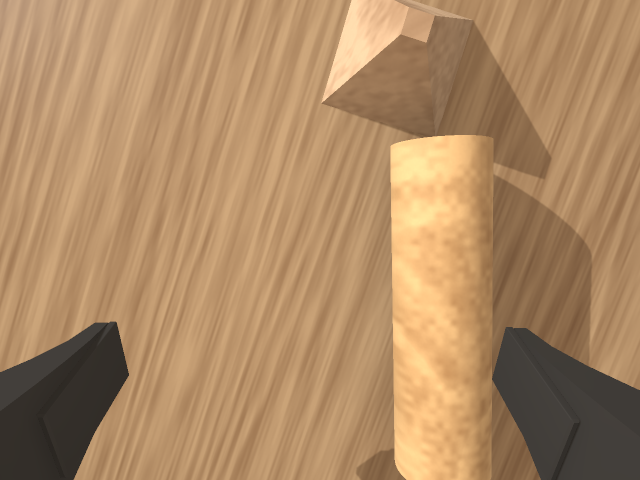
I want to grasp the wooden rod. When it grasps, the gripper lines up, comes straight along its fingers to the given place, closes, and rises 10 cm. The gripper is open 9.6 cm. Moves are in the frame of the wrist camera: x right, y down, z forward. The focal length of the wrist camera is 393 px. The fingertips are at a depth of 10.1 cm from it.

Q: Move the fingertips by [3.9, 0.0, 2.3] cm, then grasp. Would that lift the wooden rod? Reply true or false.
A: true

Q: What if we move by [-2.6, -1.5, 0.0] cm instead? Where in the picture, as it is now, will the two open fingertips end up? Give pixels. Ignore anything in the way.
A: [21, 289] and [397, 294]
